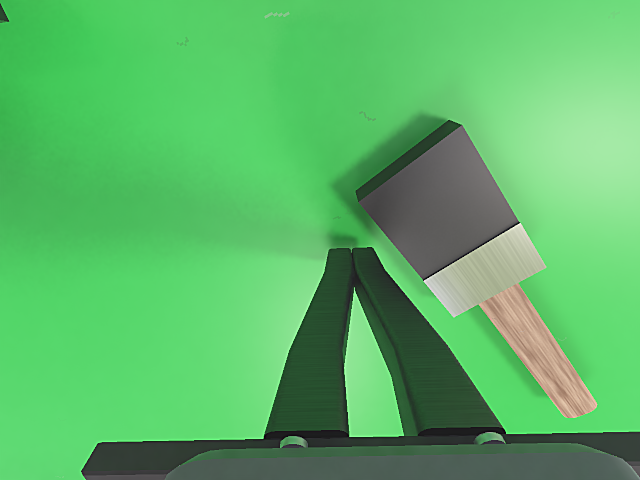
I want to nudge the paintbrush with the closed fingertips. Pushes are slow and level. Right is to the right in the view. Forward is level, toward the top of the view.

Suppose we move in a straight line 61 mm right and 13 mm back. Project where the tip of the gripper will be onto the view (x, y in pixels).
(488, 284)

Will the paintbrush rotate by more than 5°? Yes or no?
Yes

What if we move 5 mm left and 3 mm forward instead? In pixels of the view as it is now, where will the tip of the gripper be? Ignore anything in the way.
(339, 252)

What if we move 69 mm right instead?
(514, 259)

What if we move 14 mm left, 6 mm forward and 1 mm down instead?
(316, 246)

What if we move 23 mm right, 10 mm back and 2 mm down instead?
(401, 276)

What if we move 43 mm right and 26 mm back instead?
(442, 306)

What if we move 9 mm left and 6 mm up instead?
(331, 266)

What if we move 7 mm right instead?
(368, 259)
